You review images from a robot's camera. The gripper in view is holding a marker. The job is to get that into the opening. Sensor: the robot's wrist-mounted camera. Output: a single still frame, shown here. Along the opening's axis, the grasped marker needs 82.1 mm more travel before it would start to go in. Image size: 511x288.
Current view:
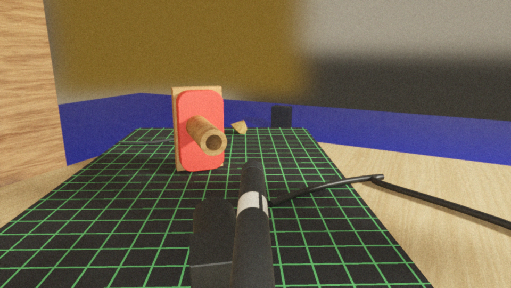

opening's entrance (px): (213, 142)
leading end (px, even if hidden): (252, 170)
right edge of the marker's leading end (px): (262, 170)
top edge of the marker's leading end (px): (252, 161)
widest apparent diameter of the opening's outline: 17 px
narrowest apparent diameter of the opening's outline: 16 px
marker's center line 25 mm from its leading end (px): (252, 187)
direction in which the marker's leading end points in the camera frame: [0.00, -0.25, 0.97]
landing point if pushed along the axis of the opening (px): (214, 135)
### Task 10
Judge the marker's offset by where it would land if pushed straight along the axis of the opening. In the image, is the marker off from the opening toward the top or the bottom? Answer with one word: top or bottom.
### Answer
top
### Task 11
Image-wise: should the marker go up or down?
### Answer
Down
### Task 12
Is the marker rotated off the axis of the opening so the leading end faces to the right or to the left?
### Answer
right
